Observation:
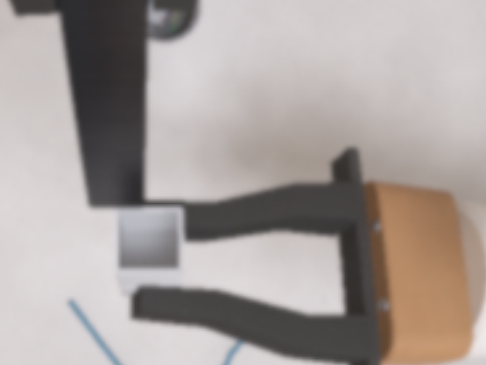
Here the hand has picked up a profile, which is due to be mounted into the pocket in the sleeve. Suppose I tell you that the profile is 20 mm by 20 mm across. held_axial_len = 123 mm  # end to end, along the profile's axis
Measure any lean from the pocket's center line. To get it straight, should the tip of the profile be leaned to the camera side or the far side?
Lean it 5° to the far side.
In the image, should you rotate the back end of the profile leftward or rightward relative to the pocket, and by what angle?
Leftward, 3°
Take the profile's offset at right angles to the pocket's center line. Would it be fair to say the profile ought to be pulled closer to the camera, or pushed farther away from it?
pulled
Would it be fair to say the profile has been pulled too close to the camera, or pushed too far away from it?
pushed
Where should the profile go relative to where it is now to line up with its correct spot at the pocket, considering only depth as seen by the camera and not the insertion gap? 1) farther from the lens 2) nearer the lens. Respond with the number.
2
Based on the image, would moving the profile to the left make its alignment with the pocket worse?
Yes
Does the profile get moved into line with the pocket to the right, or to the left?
right
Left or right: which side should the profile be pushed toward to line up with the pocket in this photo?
right
